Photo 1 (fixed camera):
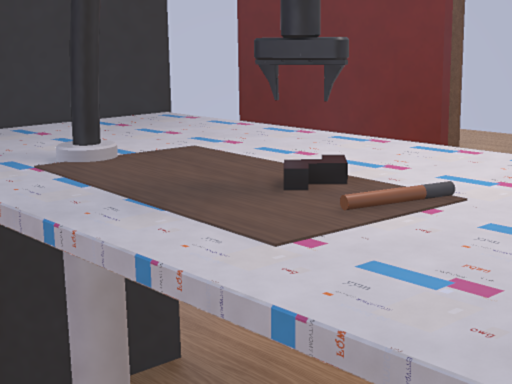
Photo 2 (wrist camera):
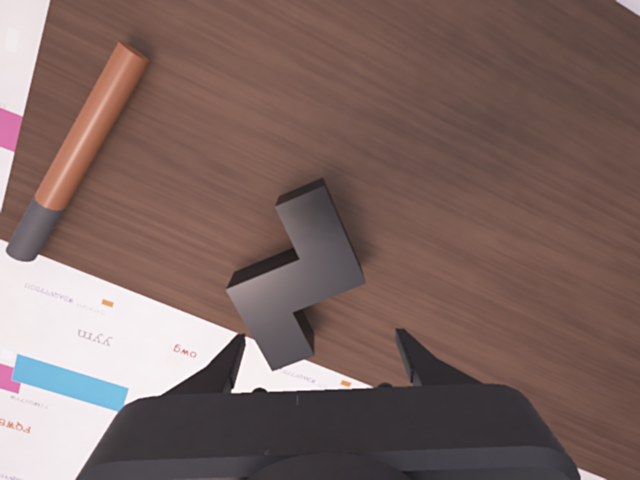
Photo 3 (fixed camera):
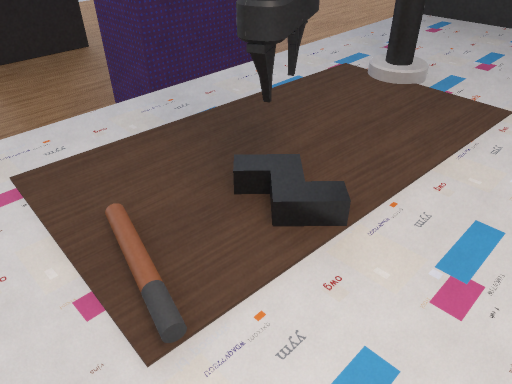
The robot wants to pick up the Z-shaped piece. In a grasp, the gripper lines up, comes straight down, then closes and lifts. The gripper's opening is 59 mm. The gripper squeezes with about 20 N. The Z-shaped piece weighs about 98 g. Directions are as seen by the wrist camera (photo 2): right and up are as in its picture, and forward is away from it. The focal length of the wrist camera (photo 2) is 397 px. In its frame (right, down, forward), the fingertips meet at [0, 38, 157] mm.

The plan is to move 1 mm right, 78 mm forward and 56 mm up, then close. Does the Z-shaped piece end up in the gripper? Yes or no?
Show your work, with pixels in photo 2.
Open fingertips: [272, 212] and [372, 208]
Their height above the table: 9 mm
Way in: clear.
The fingers overlap it by 17 mm from their tips.
Width at the pads: 31 mm
Once gripped, the pads press on it about 15° from head-on.
Weight: about 98 g
Center of mass: [296, 277], 42 mm horizontally from the middle of where it's gripped
The pads can hold that.
Answer: Yes
